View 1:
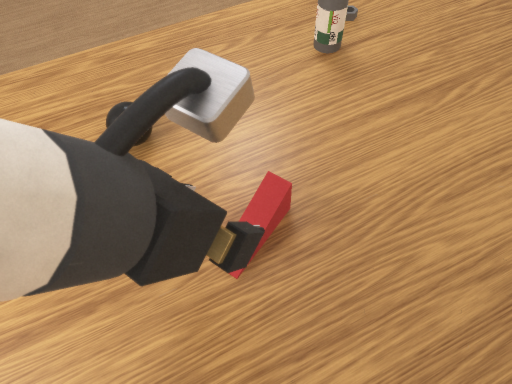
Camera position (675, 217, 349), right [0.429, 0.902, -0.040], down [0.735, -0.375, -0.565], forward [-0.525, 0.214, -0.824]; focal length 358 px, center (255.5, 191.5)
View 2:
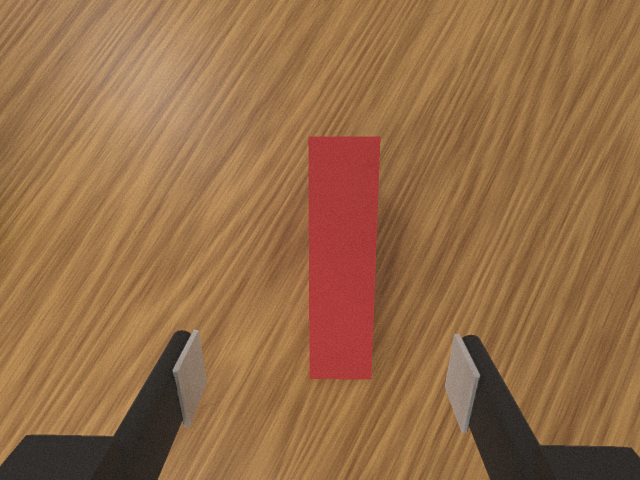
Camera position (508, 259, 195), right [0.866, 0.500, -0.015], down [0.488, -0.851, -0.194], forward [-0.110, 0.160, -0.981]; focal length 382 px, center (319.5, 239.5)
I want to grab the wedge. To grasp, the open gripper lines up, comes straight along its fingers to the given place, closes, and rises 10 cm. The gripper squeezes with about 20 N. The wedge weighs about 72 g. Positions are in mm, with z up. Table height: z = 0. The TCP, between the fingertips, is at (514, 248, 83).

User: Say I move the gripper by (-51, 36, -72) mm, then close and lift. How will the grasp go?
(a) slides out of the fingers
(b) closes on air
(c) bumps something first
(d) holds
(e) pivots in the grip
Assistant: c

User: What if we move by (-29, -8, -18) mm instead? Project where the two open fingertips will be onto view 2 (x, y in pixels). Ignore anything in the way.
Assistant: (136, 326) and (342, 330)

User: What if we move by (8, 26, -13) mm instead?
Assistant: (280, 292) and (493, 295)

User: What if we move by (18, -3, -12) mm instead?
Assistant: (257, 392) and (482, 396)

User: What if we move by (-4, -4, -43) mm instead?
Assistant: (224, 347) and (400, 350)

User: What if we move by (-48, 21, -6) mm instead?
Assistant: (120, 218) and (335, 220)

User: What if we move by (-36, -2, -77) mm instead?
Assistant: (189, 304) and (330, 306)

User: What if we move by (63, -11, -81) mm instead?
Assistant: (357, 429) and (505, 432)
